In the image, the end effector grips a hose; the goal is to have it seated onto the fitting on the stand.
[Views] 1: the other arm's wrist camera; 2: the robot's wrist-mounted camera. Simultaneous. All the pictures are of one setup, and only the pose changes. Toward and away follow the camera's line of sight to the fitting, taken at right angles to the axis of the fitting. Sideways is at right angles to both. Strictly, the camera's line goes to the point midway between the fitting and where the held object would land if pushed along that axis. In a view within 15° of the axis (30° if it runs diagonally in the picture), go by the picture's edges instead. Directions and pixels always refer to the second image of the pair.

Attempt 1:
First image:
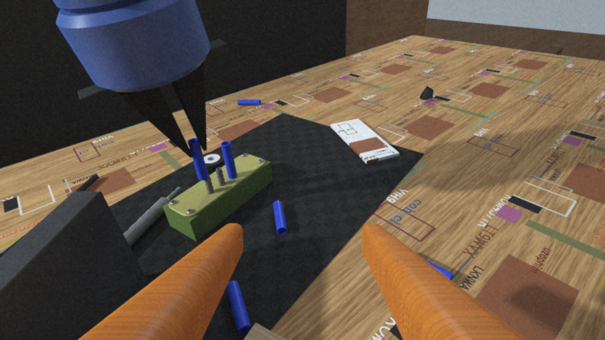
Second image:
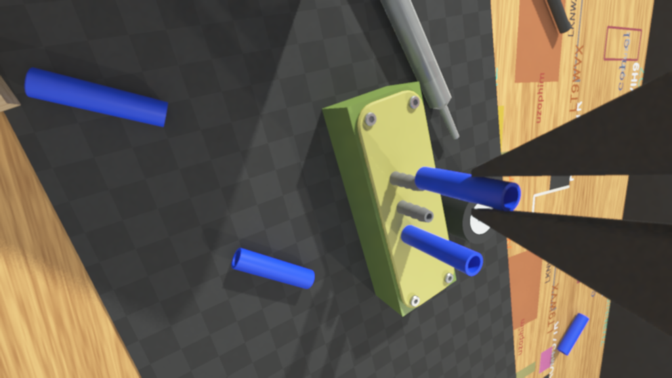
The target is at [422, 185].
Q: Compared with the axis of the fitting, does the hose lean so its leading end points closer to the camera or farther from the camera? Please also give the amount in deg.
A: 0.0°
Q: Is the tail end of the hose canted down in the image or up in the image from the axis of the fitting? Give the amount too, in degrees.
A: 0.0°

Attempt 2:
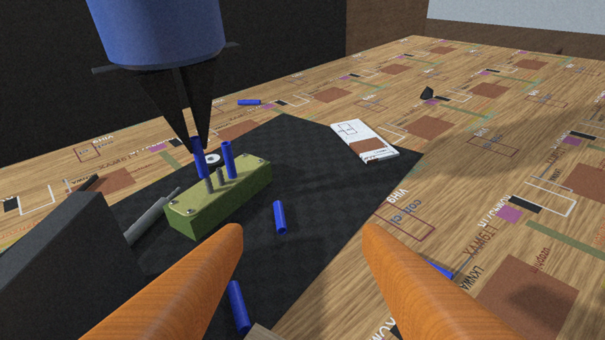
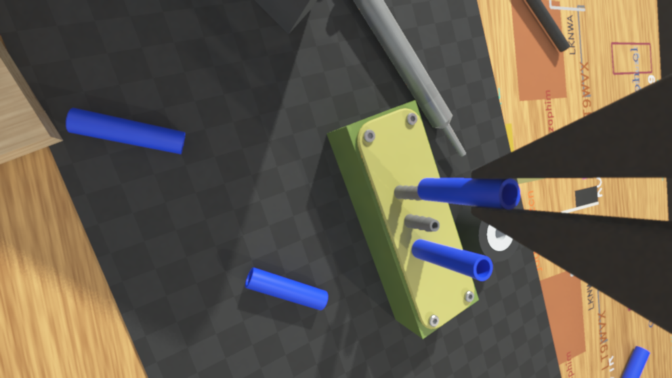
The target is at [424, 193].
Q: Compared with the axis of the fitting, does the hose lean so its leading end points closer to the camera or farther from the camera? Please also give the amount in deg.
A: 1.5° closer
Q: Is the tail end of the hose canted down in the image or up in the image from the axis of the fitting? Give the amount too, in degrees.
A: 0.7° down

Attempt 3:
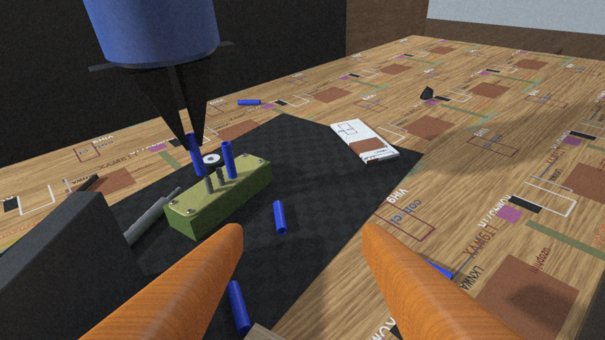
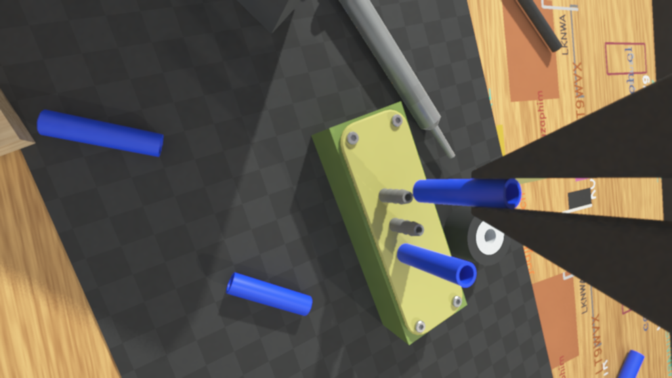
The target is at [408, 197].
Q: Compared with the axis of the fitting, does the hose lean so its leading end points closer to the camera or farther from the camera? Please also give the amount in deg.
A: 7.4° closer
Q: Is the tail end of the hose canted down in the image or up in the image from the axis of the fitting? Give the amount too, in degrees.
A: 1.1° up

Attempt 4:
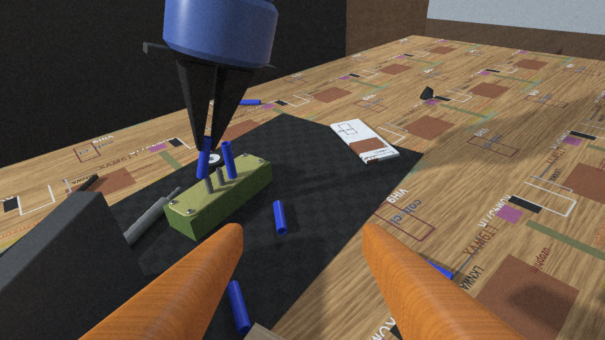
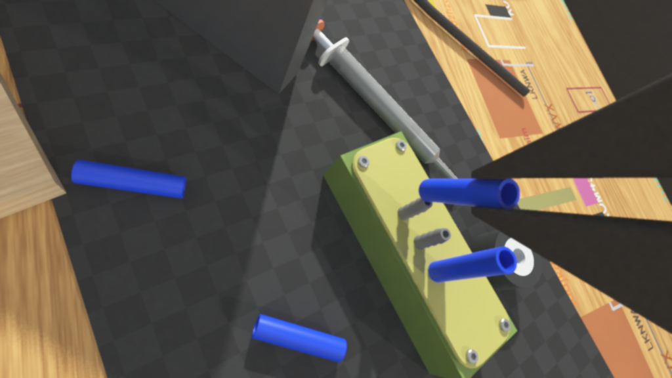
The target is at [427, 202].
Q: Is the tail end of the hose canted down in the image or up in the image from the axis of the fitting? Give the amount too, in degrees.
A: 18.9° down

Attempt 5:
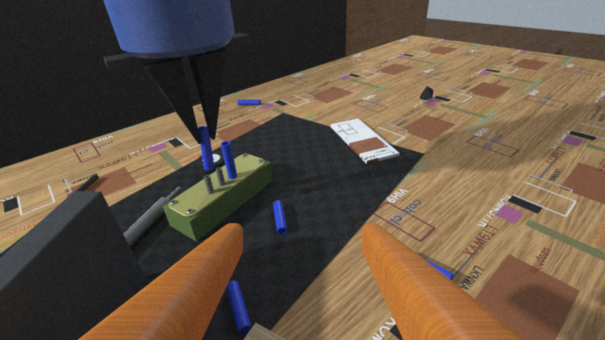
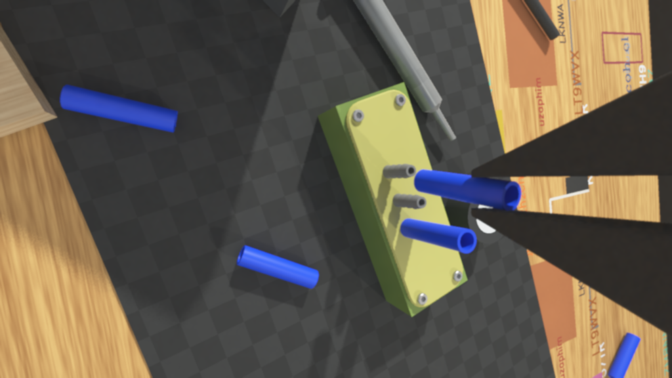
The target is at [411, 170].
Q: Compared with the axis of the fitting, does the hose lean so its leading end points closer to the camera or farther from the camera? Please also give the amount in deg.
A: 6.1° closer
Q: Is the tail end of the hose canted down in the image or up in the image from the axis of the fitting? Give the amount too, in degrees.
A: 7.0° down
